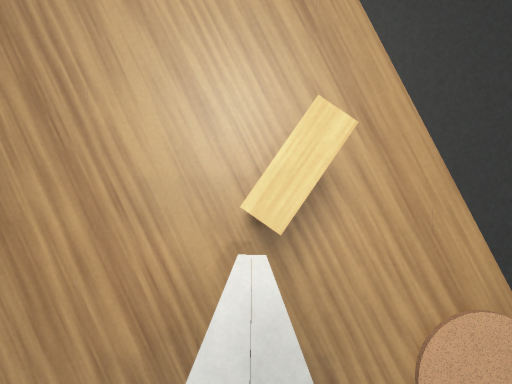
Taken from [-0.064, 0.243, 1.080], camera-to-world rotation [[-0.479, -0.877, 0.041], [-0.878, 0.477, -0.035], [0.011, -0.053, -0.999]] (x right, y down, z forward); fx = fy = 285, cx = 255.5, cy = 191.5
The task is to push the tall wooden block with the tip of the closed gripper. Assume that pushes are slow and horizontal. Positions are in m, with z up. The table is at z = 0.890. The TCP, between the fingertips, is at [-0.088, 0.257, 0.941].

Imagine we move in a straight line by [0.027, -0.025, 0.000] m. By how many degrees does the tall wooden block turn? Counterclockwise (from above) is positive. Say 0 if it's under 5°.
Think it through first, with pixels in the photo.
The push goes from [251, 265] to [270, 191].
In the photo, it goes mostly up.
The center of mass is at [289, 173]. Projected to the push's height, it's at [293, 170].
The push's line passes left of the center of mass.
Pushing up, left of the center of mass, turns it clockwise.
Answer: -6

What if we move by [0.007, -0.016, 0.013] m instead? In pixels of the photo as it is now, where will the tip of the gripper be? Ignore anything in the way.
[275, 239]

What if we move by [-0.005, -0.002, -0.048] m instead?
[258, 255]
